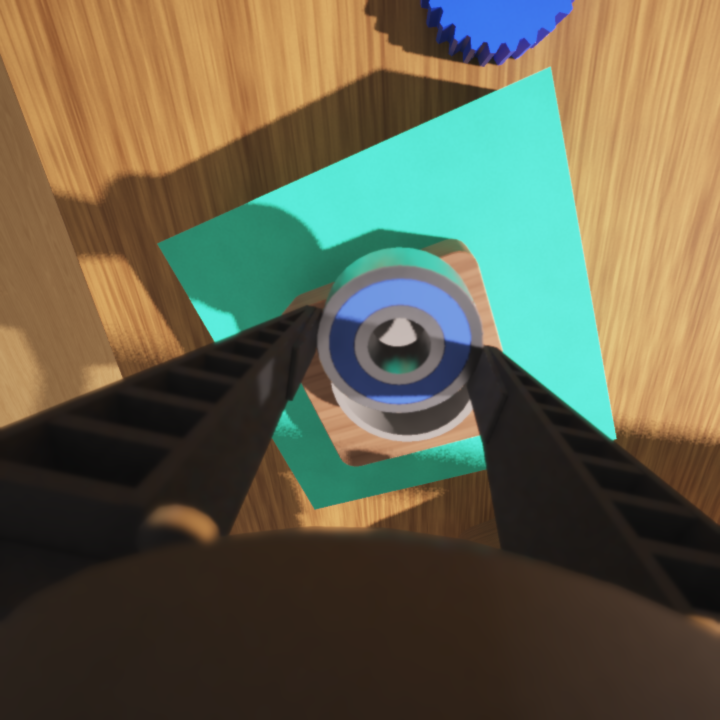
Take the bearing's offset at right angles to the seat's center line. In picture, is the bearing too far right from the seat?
No
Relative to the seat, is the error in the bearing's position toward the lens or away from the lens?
Toward the lens
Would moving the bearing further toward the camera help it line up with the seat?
No
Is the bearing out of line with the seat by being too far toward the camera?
Yes
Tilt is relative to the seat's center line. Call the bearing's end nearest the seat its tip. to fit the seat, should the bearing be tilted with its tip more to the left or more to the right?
right
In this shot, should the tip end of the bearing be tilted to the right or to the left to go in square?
It should be tilted to the right.
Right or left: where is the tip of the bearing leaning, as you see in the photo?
left
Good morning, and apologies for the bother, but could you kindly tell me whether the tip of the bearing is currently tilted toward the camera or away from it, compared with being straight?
Toward
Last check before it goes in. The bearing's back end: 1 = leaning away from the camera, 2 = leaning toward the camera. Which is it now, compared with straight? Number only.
1
